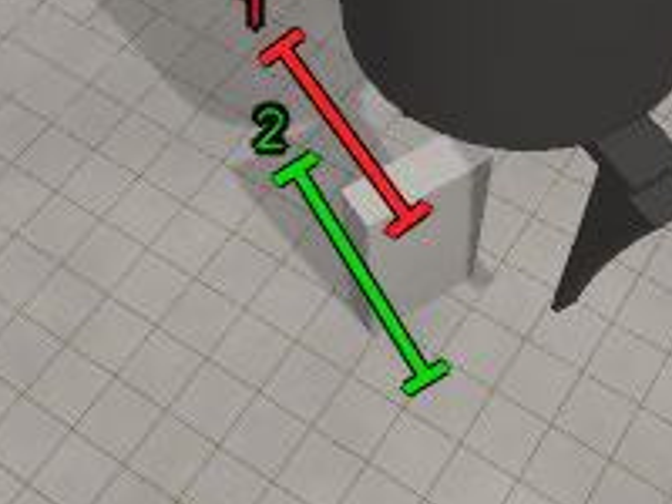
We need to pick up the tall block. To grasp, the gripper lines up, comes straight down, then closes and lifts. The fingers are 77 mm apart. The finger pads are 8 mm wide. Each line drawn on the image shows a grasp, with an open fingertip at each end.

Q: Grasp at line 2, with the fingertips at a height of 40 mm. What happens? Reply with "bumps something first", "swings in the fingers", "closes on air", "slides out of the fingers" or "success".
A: success
